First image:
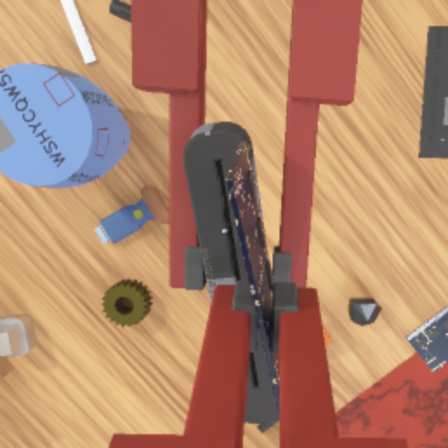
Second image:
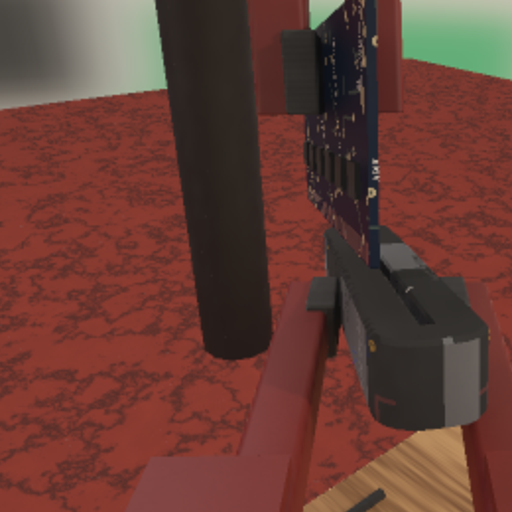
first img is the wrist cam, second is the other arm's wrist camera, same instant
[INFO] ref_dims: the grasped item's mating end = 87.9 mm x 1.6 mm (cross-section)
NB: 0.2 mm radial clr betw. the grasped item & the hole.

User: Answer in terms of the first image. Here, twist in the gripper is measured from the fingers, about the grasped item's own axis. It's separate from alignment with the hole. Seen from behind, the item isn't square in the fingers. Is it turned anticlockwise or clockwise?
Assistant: anticlockwise

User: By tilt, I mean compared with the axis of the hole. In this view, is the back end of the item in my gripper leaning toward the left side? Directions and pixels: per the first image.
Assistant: Yes

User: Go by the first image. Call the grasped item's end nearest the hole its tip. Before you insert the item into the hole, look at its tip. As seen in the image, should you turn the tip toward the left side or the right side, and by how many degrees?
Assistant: The left side, 2 degrees

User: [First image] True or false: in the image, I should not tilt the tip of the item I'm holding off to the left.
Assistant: False

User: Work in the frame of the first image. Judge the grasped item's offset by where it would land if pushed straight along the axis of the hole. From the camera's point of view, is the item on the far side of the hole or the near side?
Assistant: The near side

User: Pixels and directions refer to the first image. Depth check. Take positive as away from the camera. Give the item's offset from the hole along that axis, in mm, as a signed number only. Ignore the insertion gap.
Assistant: -10.3

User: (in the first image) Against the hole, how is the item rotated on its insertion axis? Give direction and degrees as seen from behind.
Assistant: Anticlockwise 3°

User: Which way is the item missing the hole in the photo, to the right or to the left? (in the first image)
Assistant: It's missing it to the right.

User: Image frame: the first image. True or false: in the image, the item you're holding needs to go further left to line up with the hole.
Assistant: True

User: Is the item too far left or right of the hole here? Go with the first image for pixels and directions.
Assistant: right
